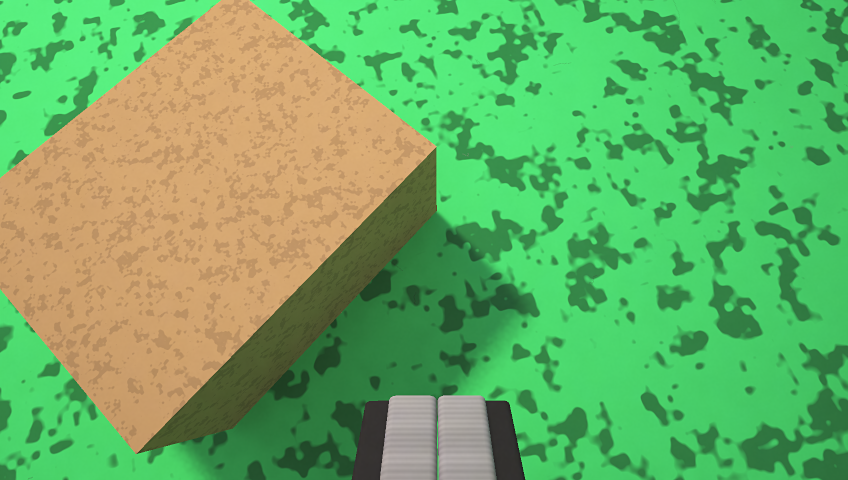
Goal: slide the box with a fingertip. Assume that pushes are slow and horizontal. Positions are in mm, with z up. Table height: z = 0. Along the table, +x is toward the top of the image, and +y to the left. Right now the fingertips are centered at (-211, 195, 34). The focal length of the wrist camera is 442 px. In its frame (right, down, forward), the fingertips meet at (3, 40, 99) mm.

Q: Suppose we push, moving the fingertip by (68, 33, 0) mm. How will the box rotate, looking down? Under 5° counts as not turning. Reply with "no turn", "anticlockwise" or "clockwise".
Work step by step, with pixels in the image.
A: The push goes from (437, 417) to (311, 145).
In the image, it goes mostly up.
The center of mass is at (233, 215). Projected to the push's height, it's at (212, 199).
The push's line passes right of the center of mass.
Pushing up, right of the center of mass, turns it counterclockwise.
Answer: anticlockwise
